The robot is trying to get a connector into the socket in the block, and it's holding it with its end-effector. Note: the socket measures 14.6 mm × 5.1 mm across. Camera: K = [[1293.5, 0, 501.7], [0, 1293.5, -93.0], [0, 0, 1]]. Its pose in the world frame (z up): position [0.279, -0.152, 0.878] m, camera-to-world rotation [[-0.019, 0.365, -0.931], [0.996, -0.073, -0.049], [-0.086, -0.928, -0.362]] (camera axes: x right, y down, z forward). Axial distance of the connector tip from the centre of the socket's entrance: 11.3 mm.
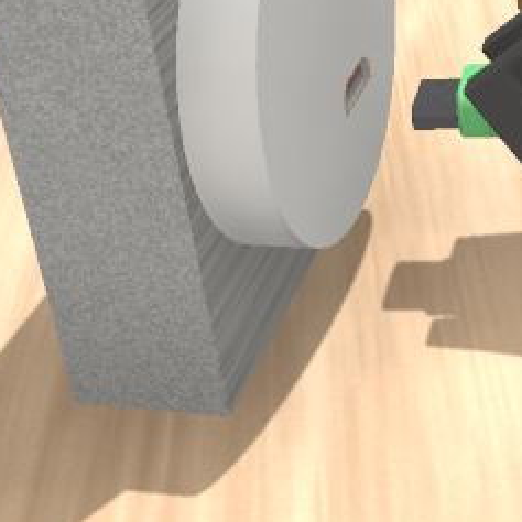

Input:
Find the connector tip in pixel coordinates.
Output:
(417, 101)

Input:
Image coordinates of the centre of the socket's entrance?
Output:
(356, 82)

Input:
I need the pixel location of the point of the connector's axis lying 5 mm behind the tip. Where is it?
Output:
(443, 100)

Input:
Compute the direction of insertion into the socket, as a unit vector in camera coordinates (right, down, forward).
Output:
[-0.98, 0.01, 0.22]

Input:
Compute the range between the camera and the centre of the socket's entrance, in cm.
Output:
25.4 cm

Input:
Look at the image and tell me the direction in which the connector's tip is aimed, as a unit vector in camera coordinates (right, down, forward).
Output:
[-0.99, 0.04, 0.13]

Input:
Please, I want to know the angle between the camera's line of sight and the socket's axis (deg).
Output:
71 deg

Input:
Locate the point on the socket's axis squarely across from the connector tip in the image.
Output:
(413, 83)

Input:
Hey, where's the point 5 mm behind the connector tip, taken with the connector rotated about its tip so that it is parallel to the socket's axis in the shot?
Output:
(442, 102)

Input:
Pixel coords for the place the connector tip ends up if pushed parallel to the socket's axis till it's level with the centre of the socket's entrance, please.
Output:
(362, 100)

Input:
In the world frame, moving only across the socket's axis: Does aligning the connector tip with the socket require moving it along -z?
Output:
No

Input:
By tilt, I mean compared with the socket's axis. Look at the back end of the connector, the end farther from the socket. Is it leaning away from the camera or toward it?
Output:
Away

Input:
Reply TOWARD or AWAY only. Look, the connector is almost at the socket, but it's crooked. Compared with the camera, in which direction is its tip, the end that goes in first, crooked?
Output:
TOWARD

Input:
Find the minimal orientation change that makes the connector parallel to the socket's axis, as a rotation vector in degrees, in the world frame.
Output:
[0, 0, -5]

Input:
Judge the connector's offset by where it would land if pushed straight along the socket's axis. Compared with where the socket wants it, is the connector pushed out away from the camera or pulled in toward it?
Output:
Pushed out

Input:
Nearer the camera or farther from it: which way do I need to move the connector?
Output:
Nearer the camera.

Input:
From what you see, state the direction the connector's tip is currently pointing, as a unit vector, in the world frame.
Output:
[-0.09, -1.00, 0.00]

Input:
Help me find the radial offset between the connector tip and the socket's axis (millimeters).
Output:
5.0 mm
